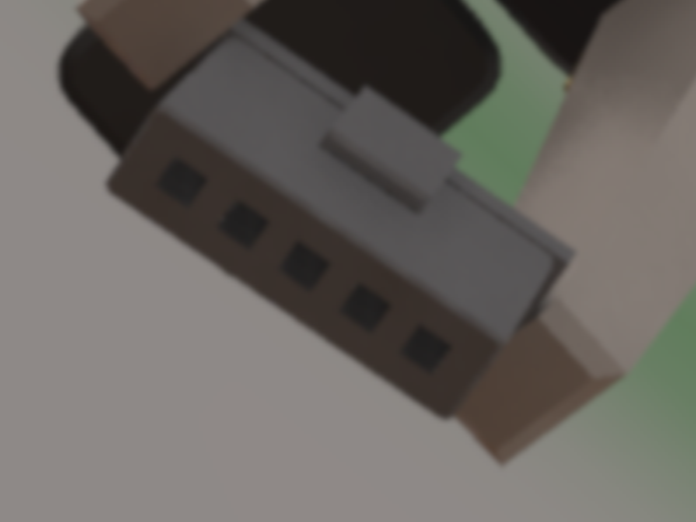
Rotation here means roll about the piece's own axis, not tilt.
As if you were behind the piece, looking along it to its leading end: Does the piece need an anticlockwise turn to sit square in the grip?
yes
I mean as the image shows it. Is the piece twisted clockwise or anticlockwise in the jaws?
anticlockwise
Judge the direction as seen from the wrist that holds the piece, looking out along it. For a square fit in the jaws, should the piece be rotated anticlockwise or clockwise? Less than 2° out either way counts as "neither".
anticlockwise
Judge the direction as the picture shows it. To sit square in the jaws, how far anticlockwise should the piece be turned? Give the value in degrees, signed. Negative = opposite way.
-14.9
